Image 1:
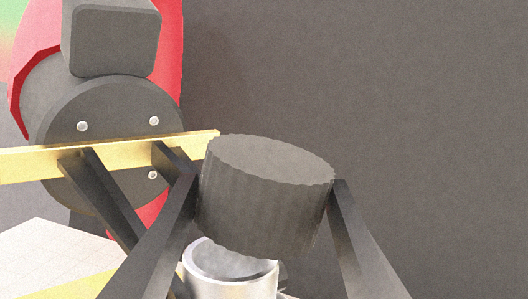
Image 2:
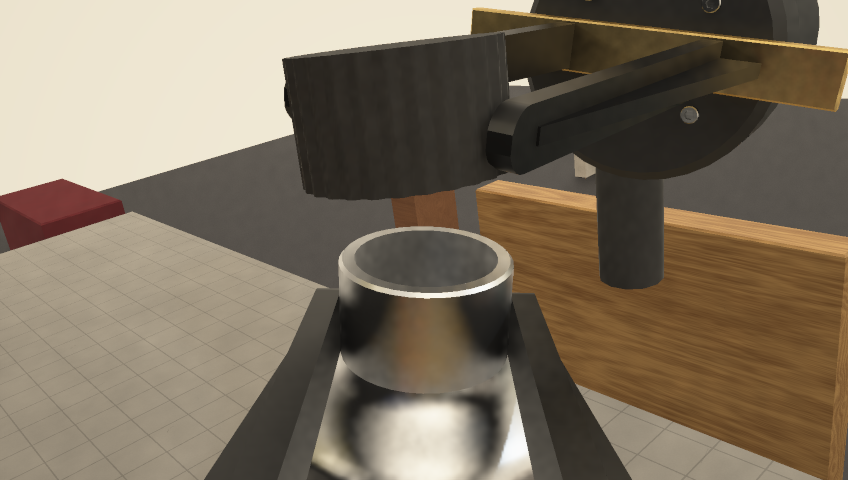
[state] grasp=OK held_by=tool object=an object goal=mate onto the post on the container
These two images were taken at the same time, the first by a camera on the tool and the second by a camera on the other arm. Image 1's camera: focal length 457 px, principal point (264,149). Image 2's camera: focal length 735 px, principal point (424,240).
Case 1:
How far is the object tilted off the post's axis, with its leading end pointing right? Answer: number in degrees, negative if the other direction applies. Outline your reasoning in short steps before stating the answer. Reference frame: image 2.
Leading end at (409,173)
20 mm back along its center line: (393,48)
If it were straight, that would be at (410,48)
The difference has a component of 17.3 px left
At about 6.44 px/mm, that's 17.3 / 6.44 = 2.7 mm
Its rear end leans asin(2.7 / 20) = 8° that way, so its leading end points right
Answer: 8

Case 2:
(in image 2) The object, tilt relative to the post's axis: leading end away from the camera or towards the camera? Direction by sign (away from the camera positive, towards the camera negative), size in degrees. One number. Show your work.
If it were straight, the object would be seen about 73° from end-on
It's seen about 79° from end-on
Its rear end leans 79 - 73 = 6° away from the camera, so its leading end points towards the camera
Answer: -6

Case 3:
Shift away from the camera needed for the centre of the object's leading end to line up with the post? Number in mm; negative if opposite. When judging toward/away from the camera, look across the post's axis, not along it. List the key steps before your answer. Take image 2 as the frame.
Image 2: leading end at (409,173), post at (426,256)
Image 1: leading end at (254,224), post at (231,255)
Let g be the gap along the axis, d the offset away from image 2's camera, and s the offset to the right in image 2
s ≈ -3.1 mm
In image 2 it looks 13.5 mm out along the axis: 0.92 g + 0.39 d + 0.01 s = 13.5
In image 1 it looks 8.5 mm out along the axis: 0.86 g - 0.43 d - 0.27 s = 8.5
Solving: g = 12.0 mm, d = 6.3 mm
Answer: -6.3

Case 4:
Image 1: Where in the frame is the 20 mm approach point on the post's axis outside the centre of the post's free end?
(235,192)

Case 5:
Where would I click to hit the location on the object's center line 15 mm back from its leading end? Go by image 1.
(267,175)

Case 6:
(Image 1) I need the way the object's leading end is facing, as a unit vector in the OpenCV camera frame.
[-0.23, 0.93, 0.30]

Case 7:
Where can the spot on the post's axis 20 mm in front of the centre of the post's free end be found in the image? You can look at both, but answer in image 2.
(429,135)

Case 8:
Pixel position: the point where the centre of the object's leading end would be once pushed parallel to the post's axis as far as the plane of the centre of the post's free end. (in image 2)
(408,241)

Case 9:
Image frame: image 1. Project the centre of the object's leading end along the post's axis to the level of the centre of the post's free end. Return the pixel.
(251,262)
